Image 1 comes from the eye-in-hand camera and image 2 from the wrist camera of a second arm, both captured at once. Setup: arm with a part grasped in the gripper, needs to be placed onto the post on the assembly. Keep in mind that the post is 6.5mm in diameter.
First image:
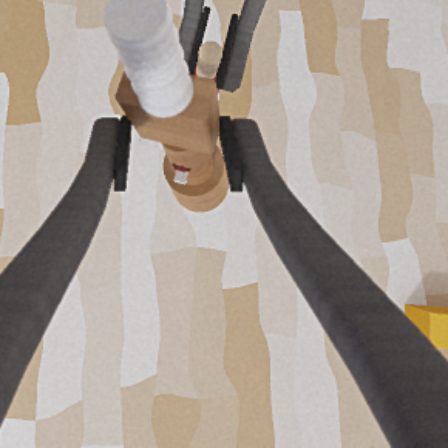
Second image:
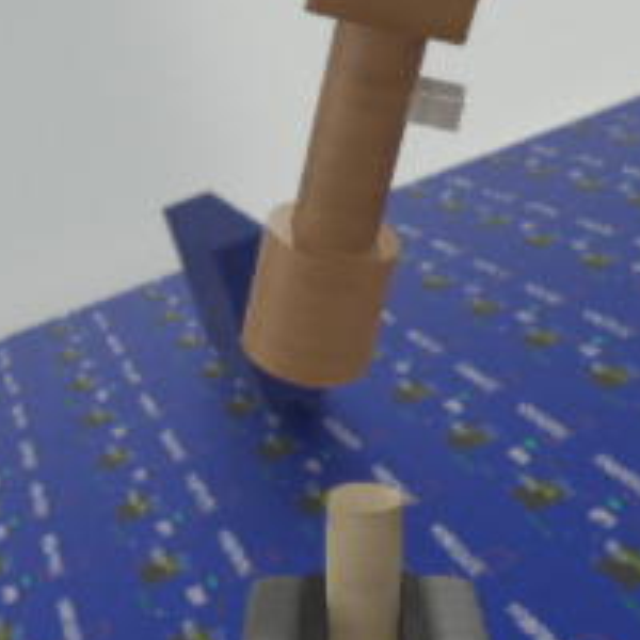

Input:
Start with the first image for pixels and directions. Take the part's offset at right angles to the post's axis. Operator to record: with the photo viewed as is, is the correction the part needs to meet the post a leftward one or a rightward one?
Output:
Rightward
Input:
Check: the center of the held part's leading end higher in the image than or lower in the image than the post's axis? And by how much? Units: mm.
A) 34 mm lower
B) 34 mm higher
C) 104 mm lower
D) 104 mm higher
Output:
A
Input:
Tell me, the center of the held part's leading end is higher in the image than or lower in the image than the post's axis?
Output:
Lower
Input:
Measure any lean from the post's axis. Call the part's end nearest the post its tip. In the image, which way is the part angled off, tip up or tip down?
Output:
Tip down
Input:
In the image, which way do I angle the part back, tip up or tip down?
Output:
Tip up
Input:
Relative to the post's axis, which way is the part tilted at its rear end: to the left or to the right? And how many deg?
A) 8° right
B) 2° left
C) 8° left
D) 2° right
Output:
C
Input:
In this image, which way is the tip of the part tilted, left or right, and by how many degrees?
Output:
Right, 8 degrees
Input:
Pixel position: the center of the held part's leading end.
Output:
x=200, y=183
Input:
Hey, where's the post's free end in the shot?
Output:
x=210, y=52
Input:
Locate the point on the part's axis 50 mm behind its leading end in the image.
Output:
x=171, y=107
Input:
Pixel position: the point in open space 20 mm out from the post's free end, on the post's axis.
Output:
x=214, y=37
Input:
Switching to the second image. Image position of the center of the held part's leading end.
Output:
x=305, y=351
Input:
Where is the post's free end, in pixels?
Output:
x=364, y=497
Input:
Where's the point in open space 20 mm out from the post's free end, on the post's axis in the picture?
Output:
x=368, y=273
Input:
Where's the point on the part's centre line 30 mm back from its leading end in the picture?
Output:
x=365, y=100
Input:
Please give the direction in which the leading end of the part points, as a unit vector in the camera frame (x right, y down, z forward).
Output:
[-0.21, 0.86, 0.46]
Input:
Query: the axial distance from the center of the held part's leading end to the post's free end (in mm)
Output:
3 mm
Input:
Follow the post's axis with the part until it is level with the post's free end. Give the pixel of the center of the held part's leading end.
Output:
x=305, y=377
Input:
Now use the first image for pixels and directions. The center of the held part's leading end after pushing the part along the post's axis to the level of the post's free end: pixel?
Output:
x=200, y=183
